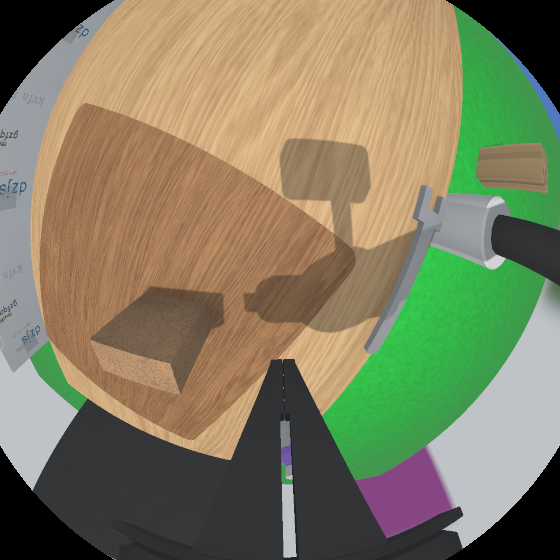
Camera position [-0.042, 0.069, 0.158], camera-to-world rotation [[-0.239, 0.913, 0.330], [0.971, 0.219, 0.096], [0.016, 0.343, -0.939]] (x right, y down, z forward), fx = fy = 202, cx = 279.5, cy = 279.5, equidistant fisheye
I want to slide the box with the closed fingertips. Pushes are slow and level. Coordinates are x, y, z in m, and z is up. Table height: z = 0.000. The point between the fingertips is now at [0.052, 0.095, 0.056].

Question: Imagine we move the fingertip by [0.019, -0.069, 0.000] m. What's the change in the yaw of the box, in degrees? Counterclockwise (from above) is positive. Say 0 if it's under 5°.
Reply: 0
